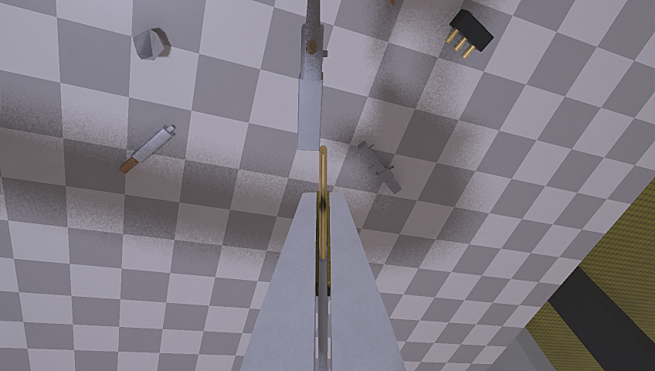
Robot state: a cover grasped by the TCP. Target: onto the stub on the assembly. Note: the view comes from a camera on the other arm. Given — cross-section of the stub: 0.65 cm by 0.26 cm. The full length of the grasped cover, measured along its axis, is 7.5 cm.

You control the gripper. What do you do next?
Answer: Tilt the cover's back end 3° left and 5° towards the camera, pivoting on its leading end. Move the cover 4.5 mm right and 0.6 mm towards the camera. Then slide it straight on.
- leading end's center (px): [308, 144]
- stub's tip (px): [323, 149]
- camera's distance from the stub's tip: 12.0 cm
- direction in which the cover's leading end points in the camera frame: [-0.05, 0.88, 0.47]
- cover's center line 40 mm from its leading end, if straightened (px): [305, 5]
